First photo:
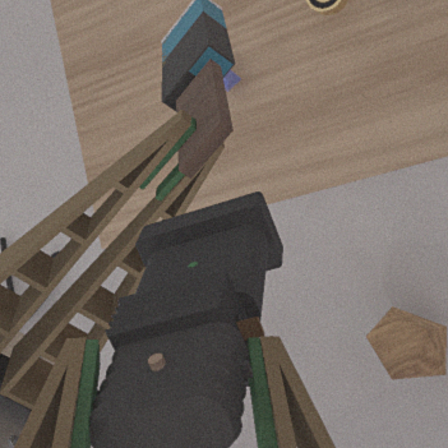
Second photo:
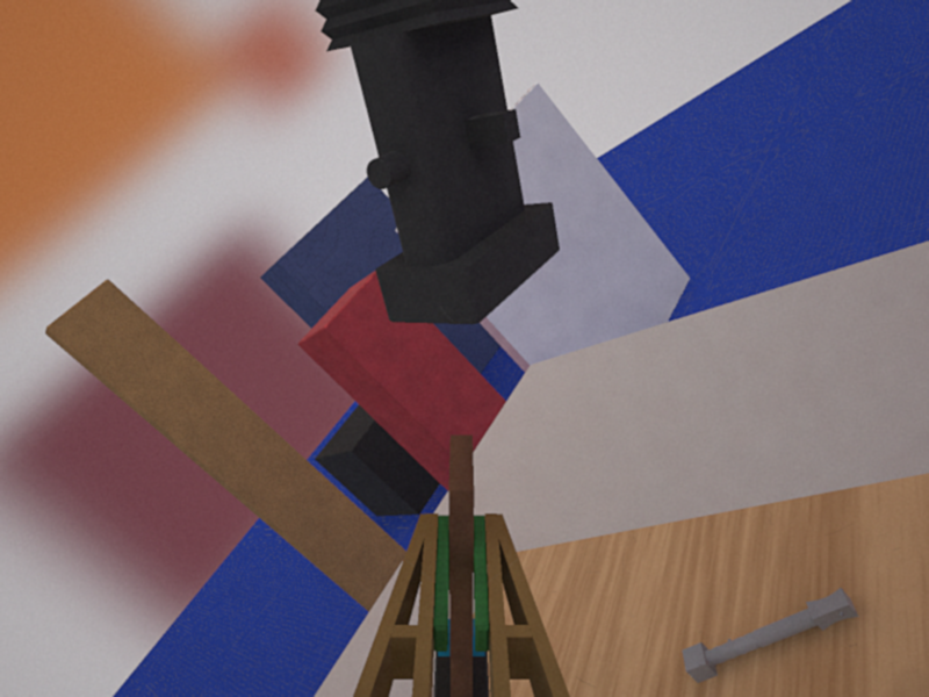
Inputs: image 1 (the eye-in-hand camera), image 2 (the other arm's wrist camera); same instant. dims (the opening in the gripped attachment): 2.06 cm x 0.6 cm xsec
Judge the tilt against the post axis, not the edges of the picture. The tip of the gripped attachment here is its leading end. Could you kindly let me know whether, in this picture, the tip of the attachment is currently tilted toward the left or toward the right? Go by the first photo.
The tip is tilted toward the right.
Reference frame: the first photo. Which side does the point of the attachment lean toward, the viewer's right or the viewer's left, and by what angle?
The viewer's right, 9°
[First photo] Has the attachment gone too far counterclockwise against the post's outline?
No
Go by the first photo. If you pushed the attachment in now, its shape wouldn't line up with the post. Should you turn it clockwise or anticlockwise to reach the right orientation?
Turn it anticlockwise.
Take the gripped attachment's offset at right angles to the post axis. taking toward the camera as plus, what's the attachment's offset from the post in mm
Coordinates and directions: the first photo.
-5.1 mm
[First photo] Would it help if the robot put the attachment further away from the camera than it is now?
No
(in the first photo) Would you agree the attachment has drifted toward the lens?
No
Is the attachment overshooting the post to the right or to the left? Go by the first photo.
left
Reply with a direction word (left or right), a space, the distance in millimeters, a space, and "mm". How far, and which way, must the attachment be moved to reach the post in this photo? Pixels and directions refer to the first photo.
right 0.7 mm
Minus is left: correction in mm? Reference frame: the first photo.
0.7 mm
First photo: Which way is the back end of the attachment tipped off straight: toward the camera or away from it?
The back end is tipped toward the camera.
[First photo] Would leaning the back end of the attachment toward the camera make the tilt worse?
Yes
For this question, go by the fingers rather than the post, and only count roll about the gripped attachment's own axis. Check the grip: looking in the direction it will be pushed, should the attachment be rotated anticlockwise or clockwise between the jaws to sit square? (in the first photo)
It should be rotated clockwise between the jaws.
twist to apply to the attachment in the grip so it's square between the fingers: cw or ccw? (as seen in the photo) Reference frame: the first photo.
cw
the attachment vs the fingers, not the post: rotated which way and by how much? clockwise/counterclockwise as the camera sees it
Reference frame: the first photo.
counterclockwise, 22°
